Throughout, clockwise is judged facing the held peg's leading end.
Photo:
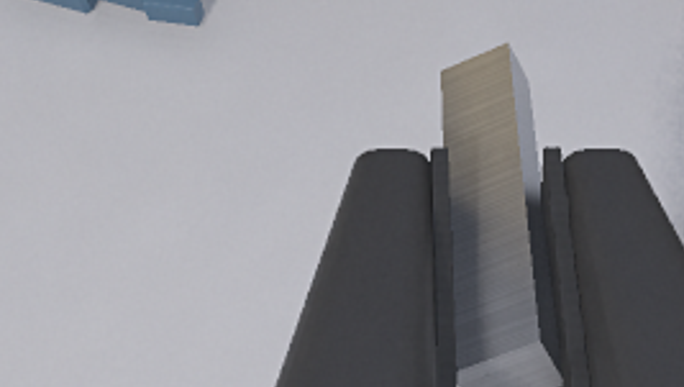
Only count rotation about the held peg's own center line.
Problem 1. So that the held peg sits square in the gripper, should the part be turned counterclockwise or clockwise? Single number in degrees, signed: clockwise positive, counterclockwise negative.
-26
